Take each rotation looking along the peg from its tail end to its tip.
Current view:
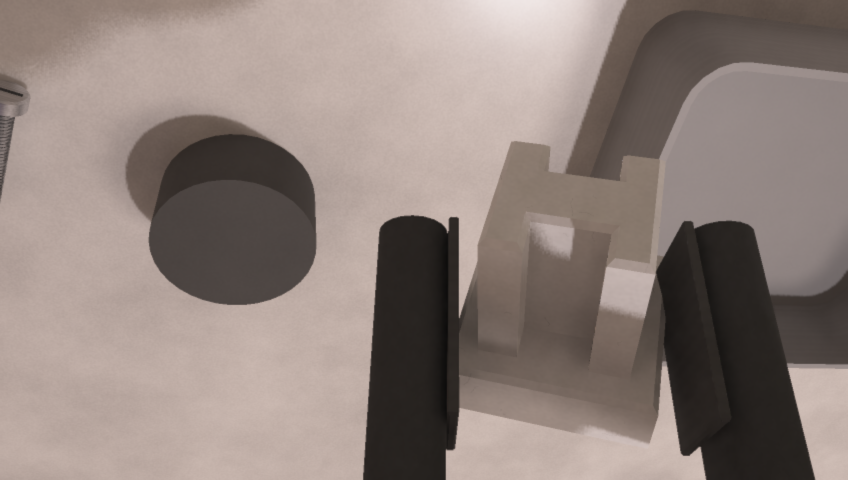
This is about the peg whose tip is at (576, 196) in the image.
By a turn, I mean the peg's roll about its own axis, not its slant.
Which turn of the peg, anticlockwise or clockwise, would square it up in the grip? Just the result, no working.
clockwise
